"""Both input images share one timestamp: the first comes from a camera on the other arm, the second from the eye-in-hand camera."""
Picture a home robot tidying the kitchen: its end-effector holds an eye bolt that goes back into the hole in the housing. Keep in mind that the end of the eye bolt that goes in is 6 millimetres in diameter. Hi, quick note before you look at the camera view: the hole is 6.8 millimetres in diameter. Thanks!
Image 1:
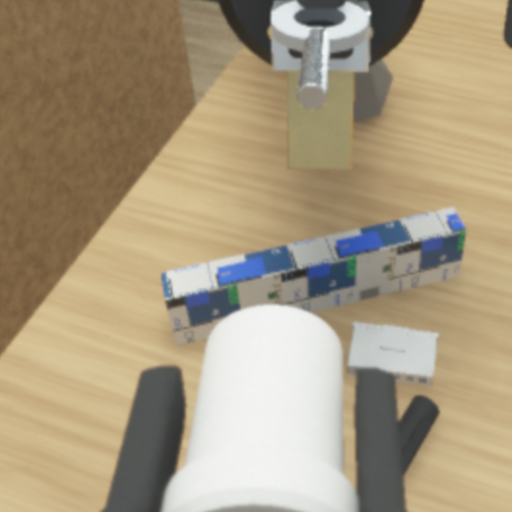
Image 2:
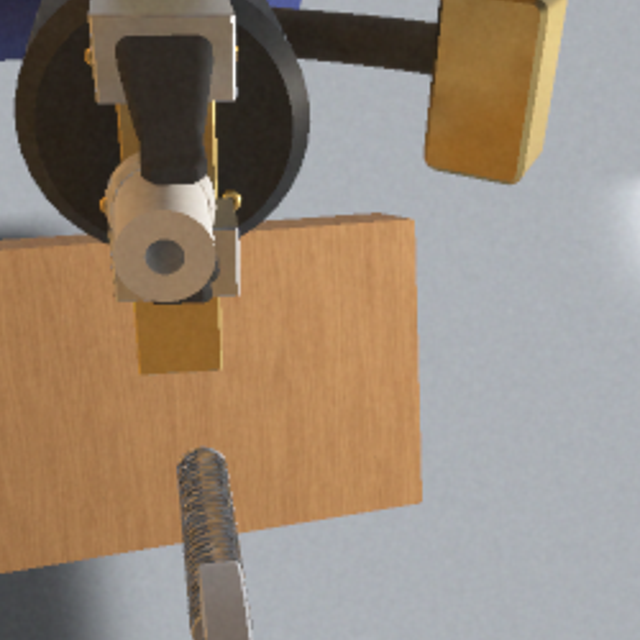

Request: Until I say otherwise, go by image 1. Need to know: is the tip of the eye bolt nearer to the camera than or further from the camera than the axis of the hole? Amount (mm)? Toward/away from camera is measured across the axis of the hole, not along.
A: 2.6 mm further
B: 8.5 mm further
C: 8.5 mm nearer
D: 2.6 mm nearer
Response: D
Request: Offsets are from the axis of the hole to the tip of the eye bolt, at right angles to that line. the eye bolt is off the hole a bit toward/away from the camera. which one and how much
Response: toward, 2.6 mm
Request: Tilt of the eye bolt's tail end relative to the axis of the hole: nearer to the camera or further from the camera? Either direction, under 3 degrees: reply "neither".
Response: neither
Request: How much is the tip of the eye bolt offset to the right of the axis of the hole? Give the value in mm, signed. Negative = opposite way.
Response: 3.3
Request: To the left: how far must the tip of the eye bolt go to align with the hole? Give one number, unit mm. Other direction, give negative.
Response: 3.3
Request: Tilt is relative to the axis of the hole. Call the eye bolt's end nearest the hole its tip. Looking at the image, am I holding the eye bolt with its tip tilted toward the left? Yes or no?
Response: Yes
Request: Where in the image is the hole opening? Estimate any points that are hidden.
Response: (274, 355)
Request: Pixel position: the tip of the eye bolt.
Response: (311, 97)
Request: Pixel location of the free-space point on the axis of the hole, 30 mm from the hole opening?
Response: (285, 211)
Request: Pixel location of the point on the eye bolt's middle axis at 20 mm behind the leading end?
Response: (316, 51)
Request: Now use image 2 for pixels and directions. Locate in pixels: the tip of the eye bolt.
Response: (201, 466)
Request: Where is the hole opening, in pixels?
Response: (165, 257)
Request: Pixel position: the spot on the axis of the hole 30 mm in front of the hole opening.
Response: (171, 346)
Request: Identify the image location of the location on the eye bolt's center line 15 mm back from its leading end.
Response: (211, 549)
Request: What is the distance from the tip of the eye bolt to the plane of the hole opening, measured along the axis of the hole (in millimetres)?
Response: 63.6
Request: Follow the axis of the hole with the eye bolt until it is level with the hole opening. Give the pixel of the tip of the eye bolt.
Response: (178, 238)
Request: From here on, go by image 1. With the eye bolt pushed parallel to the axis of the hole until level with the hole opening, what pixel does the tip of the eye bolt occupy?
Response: (301, 342)
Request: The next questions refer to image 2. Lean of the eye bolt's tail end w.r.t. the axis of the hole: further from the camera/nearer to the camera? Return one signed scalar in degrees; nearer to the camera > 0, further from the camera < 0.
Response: 2
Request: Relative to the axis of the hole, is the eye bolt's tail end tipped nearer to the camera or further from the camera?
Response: Nearer
